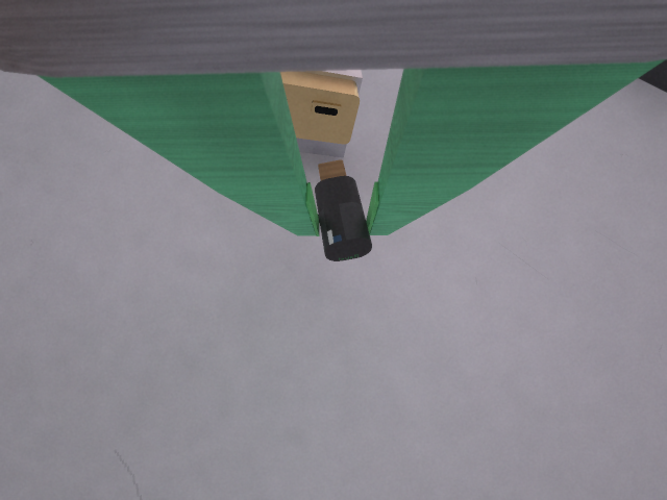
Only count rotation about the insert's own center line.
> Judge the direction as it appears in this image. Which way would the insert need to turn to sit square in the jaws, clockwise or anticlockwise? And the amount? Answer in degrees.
Clockwise, 4°
